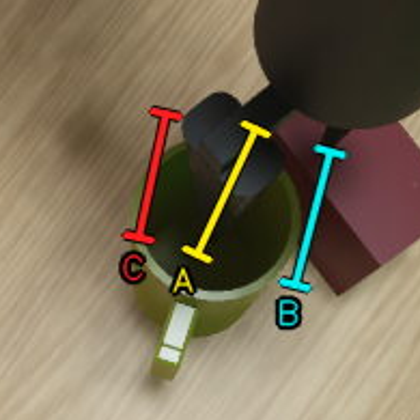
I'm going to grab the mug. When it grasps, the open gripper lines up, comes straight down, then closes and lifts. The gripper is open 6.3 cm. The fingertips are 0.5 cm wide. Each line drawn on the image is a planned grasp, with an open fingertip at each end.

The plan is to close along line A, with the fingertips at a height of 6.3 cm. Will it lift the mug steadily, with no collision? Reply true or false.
true
